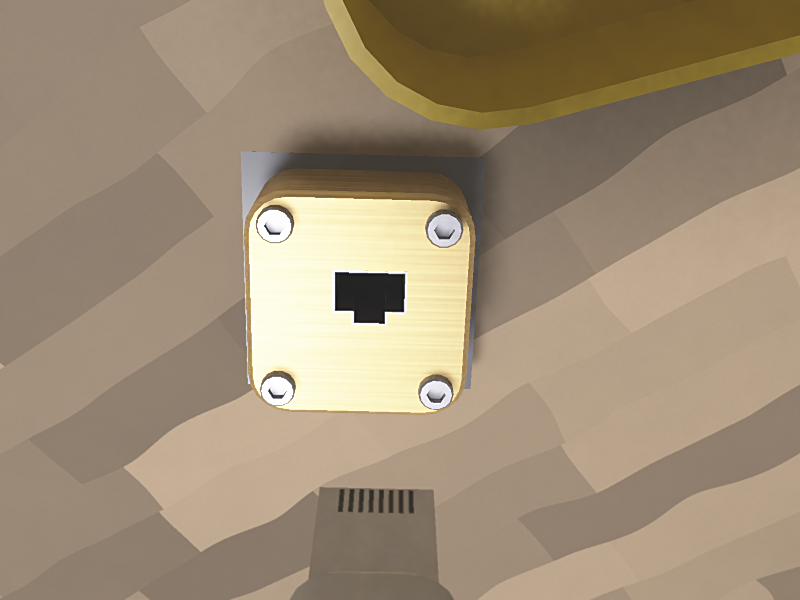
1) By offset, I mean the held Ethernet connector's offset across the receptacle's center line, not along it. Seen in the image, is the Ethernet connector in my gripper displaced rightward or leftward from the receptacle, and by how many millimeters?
Rightward, 1.9 mm
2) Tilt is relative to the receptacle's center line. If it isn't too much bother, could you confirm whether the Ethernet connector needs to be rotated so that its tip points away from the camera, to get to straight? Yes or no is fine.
Yes
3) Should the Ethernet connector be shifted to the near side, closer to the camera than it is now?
Yes
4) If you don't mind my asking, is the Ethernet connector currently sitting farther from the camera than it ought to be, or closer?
farther
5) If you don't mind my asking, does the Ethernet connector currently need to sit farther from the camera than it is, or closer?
closer
